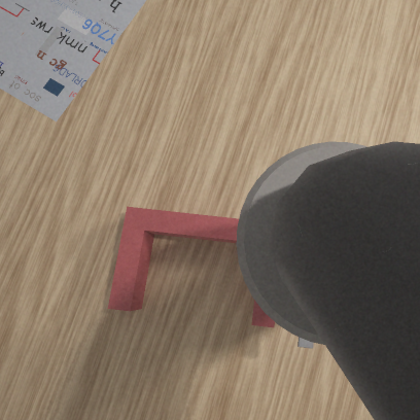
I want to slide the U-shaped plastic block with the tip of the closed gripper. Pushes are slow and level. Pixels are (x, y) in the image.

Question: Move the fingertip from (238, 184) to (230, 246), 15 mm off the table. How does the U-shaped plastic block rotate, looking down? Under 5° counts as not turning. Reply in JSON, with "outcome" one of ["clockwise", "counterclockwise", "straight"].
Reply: {"outcome": "clockwise"}
